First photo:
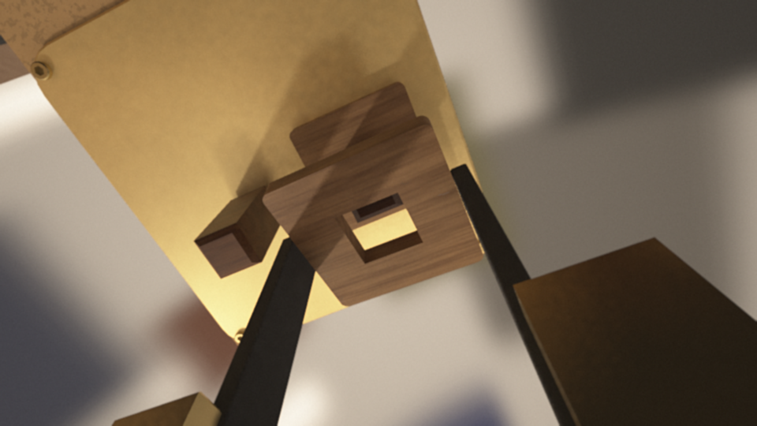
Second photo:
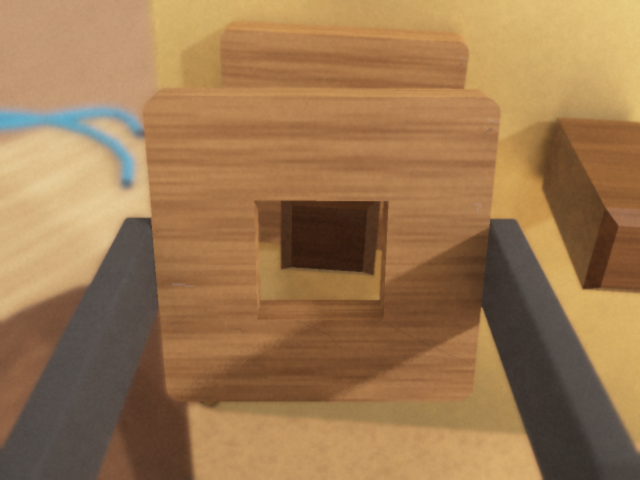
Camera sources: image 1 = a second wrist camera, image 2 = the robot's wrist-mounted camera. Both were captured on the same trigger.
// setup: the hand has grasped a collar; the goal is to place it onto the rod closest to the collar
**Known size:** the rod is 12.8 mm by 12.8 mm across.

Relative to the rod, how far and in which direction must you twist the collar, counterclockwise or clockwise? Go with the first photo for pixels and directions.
Twist it 1.7° clockwise.
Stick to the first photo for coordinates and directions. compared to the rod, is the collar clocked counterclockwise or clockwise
counterclockwise
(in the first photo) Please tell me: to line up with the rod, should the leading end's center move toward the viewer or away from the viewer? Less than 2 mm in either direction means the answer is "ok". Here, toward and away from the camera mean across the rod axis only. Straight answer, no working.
toward
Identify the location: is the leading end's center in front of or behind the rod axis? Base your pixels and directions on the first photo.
behind
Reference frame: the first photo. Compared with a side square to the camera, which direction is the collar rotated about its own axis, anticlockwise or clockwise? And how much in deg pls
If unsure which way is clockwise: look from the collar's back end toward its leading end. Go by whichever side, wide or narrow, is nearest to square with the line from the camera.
anticlockwise, 22.1°
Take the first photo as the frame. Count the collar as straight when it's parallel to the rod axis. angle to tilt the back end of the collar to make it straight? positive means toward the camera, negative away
+11.3°
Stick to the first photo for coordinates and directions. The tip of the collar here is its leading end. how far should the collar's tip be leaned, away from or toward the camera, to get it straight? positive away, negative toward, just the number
+11.3°
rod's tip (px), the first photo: (370, 194)
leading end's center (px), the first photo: (379, 217)
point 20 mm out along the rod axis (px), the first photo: (371, 230)
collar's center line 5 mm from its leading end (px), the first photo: (380, 230)
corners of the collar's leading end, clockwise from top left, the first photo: (264, 184), (426, 111), (479, 245), (345, 293)
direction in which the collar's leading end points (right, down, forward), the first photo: [-0.03, -0.57, 0.82]
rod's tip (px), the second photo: (328, 239)
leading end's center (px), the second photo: (320, 244)
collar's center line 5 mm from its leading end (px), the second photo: (320, 261)
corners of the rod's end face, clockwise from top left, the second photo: (292, 205), (367, 210), (362, 272), (291, 267)
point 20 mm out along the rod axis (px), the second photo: (316, 339)
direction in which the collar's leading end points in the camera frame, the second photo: [-0.01, -0.37, 0.93]
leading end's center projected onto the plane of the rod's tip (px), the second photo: (324, 215)
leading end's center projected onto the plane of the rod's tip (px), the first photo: (378, 205)
